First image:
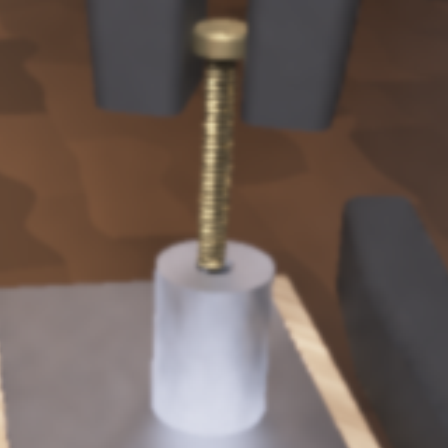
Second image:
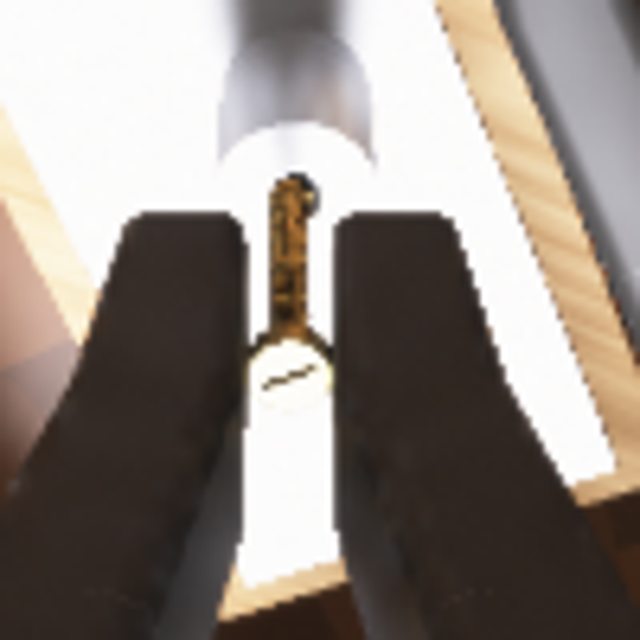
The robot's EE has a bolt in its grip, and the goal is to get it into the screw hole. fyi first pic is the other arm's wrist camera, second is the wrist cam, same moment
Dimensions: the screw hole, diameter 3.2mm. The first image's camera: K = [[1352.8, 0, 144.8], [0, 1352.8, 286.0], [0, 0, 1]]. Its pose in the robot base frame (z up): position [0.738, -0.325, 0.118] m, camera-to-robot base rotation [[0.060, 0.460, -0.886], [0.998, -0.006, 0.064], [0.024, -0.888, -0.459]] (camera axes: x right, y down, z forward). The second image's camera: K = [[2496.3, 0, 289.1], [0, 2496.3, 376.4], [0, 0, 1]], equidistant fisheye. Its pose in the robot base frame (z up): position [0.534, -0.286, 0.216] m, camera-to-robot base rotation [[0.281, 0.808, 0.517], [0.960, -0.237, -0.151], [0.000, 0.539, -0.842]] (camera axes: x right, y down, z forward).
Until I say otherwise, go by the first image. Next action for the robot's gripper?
It's lined up and straight, so slide it straight in.
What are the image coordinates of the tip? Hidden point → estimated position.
(211, 262)
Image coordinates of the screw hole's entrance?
(215, 265)
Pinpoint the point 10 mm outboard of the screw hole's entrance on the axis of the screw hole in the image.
(220, 173)
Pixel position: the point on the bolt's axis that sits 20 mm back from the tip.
(221, 72)
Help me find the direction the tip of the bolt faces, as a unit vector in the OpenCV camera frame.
[-0.02, 0.89, 0.46]
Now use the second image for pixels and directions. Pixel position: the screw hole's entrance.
(296, 197)
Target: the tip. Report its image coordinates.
(289, 195)
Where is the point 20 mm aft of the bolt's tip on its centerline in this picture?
(289, 341)
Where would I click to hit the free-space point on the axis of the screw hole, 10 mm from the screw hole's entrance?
(296, 267)
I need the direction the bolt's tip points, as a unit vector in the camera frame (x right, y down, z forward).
[0.00, -0.54, 0.84]
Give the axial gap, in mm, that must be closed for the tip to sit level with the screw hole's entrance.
0 mm
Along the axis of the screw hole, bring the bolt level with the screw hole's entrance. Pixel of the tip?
(289, 194)
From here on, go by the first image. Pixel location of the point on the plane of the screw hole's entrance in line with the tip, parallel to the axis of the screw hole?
(211, 263)
